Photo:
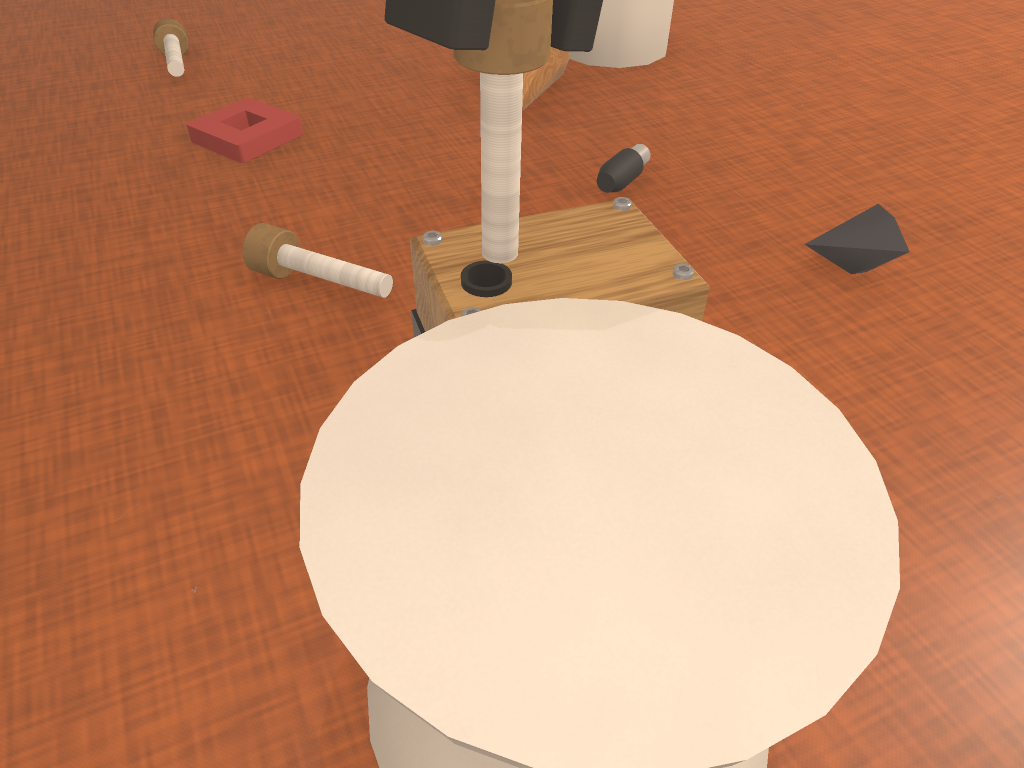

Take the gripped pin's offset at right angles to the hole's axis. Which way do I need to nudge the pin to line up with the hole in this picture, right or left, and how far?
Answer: Left, 3.6 mm
